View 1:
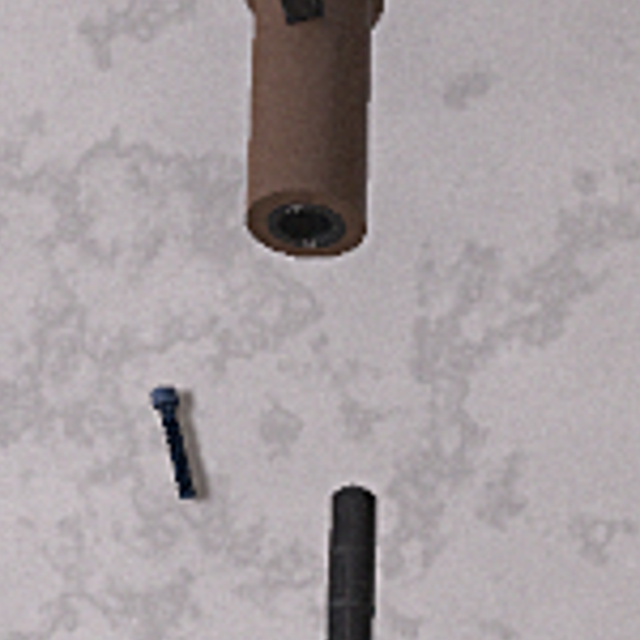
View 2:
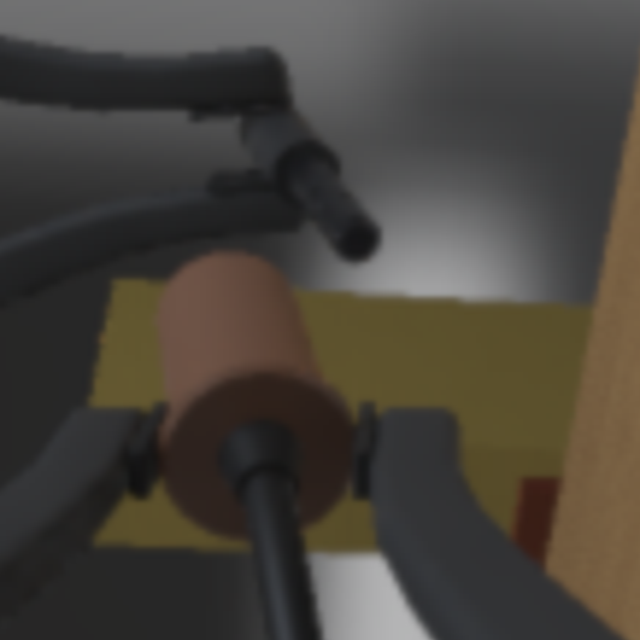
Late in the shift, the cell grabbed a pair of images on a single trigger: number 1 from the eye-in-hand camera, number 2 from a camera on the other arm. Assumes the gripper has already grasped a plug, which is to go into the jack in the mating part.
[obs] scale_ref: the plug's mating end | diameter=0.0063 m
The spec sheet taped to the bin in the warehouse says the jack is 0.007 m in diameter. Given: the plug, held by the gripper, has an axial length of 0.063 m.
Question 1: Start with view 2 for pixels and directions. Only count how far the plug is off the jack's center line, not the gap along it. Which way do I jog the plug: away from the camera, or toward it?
toward

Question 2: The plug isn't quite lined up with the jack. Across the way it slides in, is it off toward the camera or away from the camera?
away

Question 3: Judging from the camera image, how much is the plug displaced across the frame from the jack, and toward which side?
16.8 mm toward the right

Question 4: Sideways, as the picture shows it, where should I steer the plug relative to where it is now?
Further left

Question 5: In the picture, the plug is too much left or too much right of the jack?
Too much right

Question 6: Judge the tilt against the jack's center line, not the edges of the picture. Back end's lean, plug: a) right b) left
b

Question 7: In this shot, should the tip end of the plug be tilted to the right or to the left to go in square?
It should be tilted to the left.

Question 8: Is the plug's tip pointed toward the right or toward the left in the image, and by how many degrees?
Toward the right, 5°
